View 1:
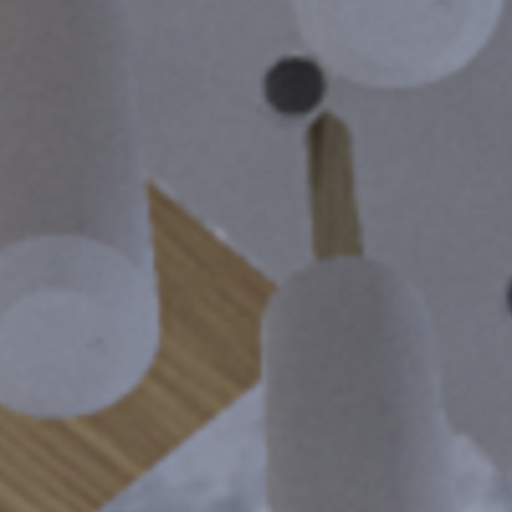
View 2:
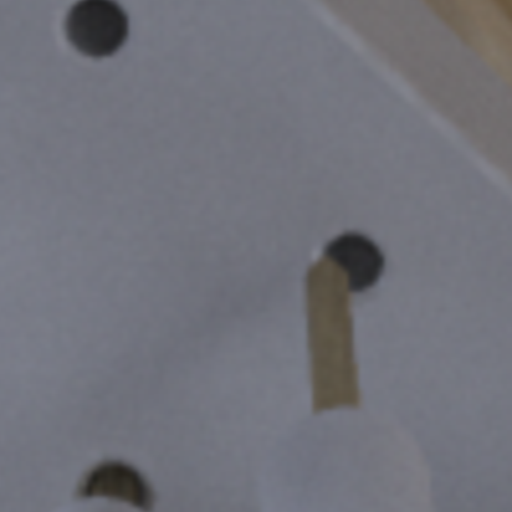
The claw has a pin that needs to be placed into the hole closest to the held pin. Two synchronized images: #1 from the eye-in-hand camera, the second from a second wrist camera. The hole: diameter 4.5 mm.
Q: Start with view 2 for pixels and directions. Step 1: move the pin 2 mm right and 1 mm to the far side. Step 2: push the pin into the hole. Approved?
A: No. Tilt the pin's back end 3° left and 2° to the near side, pivoting on its tip. Then make that move, and push it straight in.
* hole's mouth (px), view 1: [295, 90]
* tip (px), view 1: [325, 111]
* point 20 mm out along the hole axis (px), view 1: [320, 210]
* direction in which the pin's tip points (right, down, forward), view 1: [-0.02, -0.43, 0.90]
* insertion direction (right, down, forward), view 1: [-0.07, -0.47, 0.88]
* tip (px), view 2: [323, 257]
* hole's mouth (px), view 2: [351, 266]
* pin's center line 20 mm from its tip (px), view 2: [333, 368]
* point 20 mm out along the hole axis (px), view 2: [347, 365]
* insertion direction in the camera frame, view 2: [0.04, -0.39, 0.92]
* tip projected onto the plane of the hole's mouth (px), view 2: [323, 251]
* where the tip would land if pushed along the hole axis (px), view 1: [323, 104]
